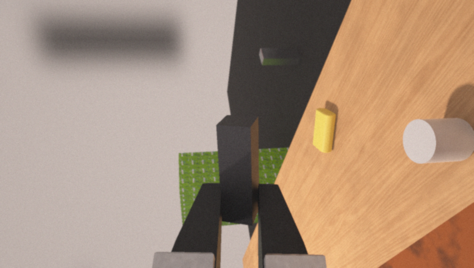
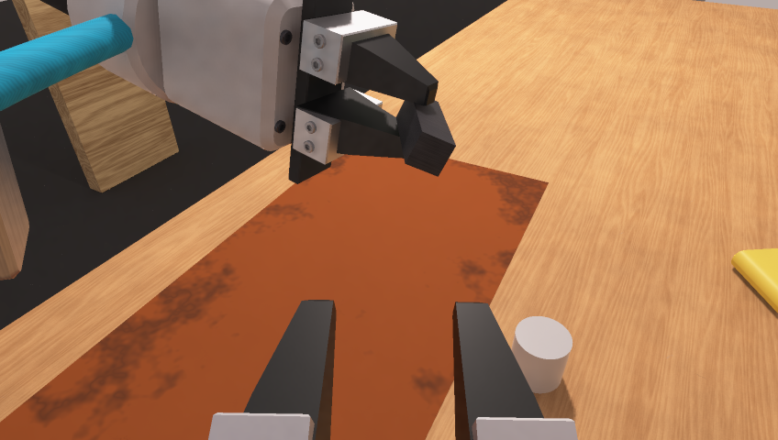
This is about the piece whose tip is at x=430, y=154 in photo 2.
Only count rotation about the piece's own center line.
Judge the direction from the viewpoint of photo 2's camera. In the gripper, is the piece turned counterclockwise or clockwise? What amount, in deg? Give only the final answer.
15° clockwise
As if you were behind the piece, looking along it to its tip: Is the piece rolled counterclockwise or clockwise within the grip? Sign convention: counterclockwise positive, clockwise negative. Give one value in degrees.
+15
